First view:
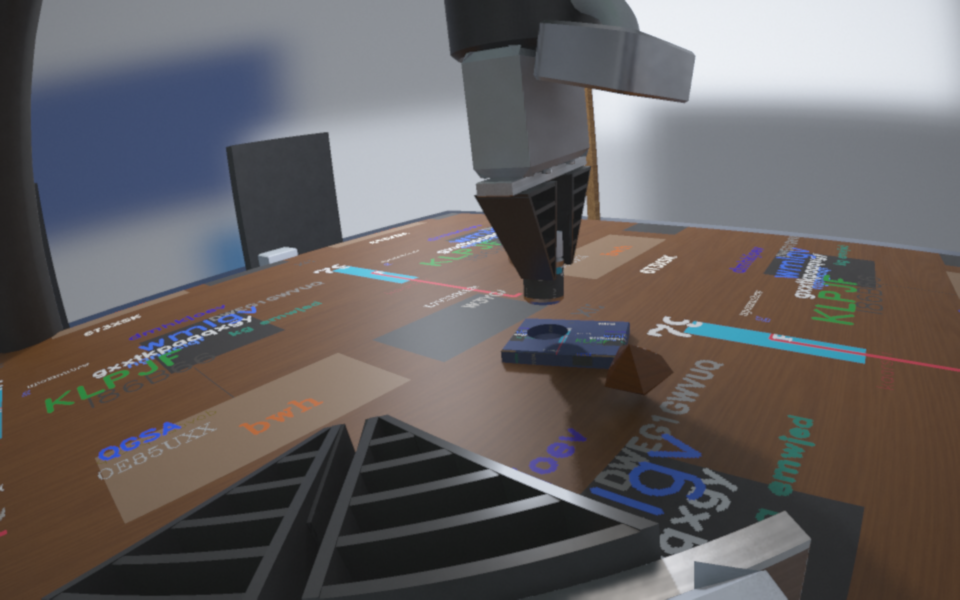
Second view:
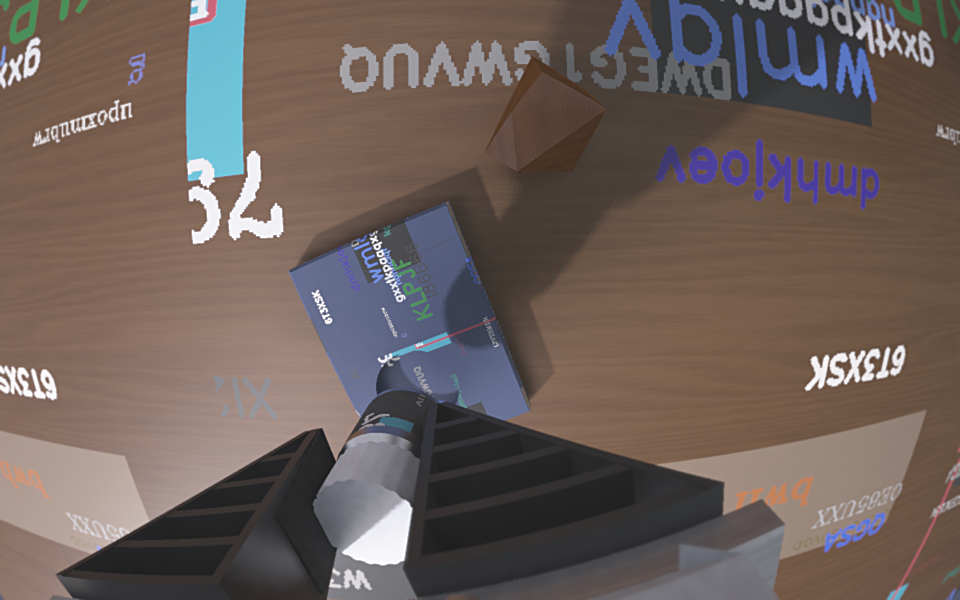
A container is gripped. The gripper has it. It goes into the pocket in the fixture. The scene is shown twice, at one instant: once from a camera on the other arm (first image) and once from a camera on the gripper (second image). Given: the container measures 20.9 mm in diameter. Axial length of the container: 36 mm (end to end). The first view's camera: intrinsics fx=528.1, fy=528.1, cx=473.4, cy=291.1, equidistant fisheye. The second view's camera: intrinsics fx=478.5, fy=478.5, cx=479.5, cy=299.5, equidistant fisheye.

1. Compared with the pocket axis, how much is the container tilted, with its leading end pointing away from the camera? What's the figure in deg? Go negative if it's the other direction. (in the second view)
-3.1
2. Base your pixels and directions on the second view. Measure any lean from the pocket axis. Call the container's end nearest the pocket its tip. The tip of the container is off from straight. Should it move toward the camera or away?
away
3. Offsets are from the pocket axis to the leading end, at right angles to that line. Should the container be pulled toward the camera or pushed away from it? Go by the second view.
pulled
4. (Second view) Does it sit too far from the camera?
Yes.
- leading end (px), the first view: (543, 301)
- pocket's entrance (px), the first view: (547, 331)
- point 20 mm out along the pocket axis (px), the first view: (545, 295)
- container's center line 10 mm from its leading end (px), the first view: (543, 282)
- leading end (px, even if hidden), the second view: (410, 423)
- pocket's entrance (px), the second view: (417, 389)
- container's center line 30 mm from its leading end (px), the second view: (375, 505)
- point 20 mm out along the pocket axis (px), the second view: (408, 426)
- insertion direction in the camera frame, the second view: [-0.02, -0.24, 0.97]
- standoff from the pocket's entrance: 16.3 mm
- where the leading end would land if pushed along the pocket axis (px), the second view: (416, 394)
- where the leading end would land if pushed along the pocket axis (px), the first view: (545, 330)
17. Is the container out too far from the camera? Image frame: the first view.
Yes
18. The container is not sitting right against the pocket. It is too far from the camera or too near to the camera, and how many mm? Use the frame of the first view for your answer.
Too far from the camera, by 1.0 mm.
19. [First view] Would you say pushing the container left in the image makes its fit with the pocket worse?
Yes
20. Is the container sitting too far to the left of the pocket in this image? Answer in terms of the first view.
Yes
